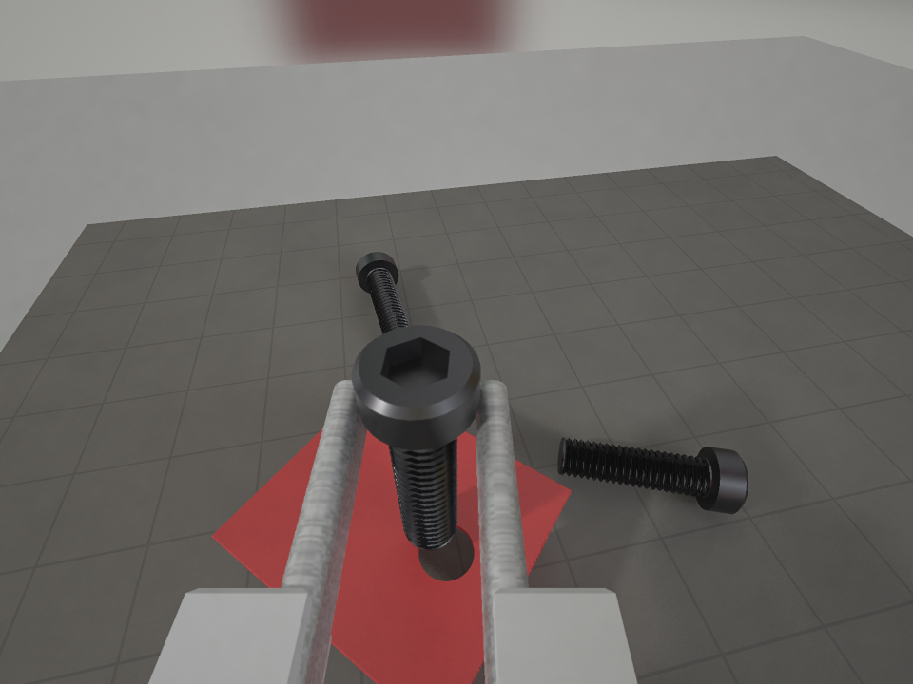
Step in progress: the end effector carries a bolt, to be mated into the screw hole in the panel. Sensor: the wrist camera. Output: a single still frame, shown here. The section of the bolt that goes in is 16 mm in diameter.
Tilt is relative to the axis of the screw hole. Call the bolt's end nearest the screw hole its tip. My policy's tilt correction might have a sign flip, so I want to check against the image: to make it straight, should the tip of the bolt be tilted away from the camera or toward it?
The tip should be tilted away from the camera.

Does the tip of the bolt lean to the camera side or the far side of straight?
It leans to the camera side, by 2°.

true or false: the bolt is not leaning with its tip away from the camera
true

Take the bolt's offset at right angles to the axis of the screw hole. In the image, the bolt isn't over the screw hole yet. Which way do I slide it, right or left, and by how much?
Right, 4.1 mm

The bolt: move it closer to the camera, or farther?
Closer

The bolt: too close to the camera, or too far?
Too far
